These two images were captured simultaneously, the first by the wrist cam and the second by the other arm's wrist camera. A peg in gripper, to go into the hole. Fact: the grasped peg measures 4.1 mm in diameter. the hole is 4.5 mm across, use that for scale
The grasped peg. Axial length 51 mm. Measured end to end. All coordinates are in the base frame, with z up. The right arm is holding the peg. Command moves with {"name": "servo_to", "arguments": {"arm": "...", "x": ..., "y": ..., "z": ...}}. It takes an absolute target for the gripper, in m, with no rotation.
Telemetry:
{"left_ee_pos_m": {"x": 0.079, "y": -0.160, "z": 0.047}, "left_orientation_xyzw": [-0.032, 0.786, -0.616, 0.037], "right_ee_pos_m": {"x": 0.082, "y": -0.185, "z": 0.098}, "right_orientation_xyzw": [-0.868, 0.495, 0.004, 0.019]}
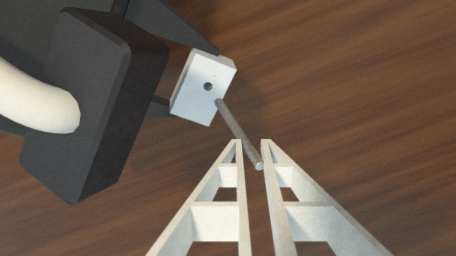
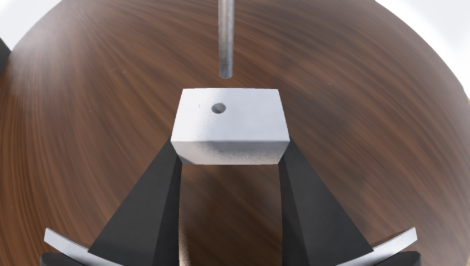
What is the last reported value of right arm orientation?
[-0.868, 0.495, 0.004, 0.019]

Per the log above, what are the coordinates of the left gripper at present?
{"x": 0.079, "y": -0.160, "z": 0.047}
